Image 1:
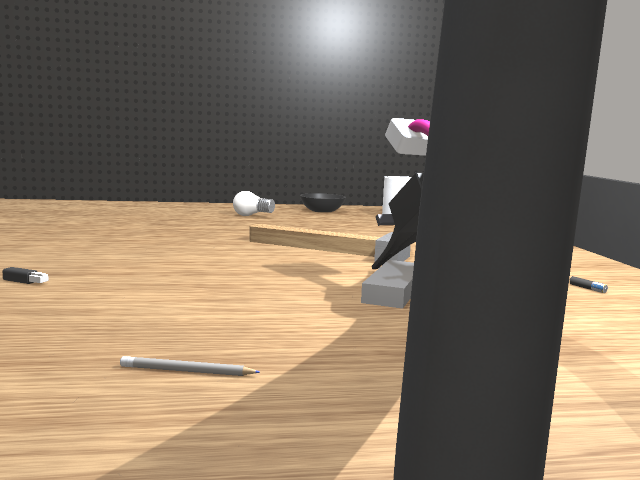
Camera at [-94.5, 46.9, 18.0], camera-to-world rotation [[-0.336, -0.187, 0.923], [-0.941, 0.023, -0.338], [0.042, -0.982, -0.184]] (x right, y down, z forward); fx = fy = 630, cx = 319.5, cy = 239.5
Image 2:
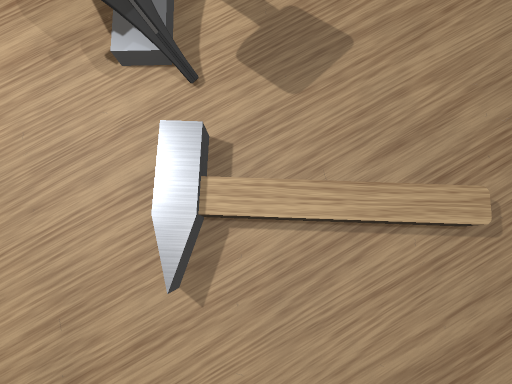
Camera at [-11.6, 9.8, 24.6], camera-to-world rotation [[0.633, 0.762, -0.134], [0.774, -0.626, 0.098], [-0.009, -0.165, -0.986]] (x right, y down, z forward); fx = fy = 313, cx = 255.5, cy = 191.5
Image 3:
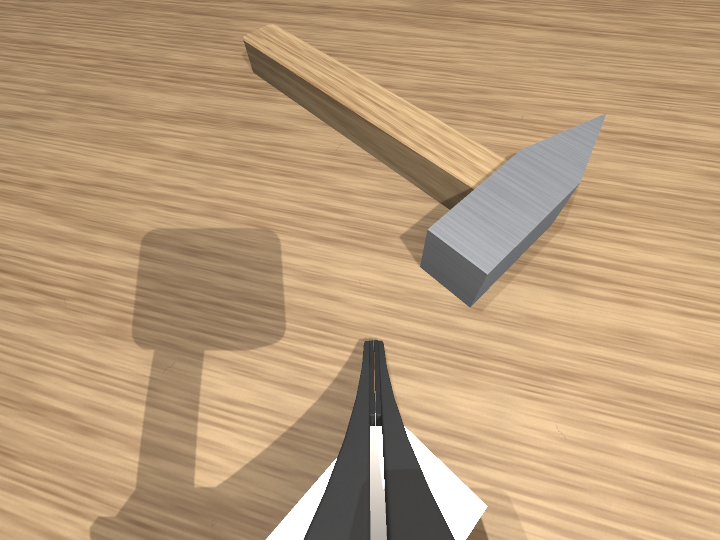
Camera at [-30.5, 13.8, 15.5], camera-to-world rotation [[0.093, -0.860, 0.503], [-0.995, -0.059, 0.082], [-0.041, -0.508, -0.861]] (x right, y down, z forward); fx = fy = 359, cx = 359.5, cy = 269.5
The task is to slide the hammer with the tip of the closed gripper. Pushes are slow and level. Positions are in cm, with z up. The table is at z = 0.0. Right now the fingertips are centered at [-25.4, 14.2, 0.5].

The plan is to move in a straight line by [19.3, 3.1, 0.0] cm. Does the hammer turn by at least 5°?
Yes.

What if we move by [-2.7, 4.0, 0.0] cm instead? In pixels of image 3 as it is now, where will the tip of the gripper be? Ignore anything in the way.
[270, 402]

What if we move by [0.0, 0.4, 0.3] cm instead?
[364, 341]

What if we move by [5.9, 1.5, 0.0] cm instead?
[353, 232]
